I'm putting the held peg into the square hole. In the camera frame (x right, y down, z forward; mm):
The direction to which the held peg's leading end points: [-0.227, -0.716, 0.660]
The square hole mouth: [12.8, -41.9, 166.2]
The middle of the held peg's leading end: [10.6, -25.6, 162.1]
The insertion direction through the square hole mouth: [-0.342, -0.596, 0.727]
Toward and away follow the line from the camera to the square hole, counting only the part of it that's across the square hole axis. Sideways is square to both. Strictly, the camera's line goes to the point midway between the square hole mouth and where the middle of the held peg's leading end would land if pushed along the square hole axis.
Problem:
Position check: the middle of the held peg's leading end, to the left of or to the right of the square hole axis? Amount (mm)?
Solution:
left, 11.5 mm
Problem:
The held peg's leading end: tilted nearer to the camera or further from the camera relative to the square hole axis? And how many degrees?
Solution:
nearer, 2°
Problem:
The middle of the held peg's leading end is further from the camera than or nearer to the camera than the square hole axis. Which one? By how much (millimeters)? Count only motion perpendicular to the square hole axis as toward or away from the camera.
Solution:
further, 3.7 mm
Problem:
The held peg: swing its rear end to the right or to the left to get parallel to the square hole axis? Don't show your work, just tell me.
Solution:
right
